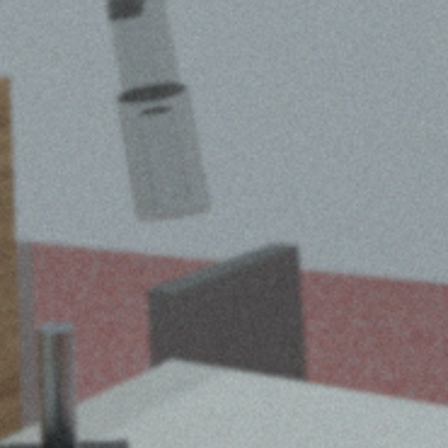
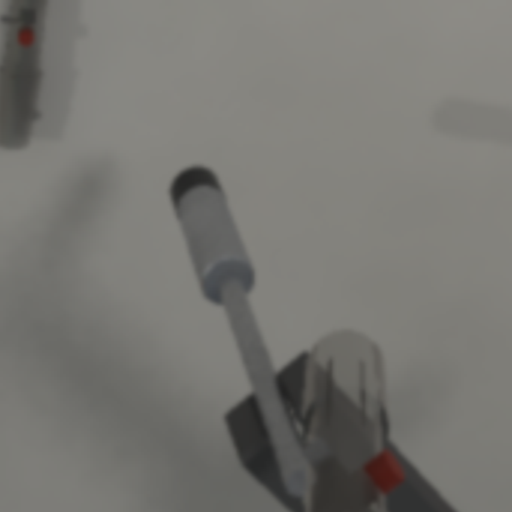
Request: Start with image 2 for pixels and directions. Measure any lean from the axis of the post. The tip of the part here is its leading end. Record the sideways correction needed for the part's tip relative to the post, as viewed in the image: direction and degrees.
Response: Left, 11°
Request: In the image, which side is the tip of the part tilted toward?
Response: Right
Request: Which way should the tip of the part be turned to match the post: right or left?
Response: Left
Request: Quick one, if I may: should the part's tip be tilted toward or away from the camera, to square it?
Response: Toward
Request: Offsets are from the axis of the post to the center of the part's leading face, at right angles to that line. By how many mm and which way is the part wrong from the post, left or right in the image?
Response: 13.9 mm right
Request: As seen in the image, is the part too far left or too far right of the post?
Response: Too far right
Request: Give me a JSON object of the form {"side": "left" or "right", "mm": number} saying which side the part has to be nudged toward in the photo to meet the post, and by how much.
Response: {"side": "left", "mm": 13.9}
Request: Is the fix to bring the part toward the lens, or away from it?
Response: Away from the lens, 26.4 mm.
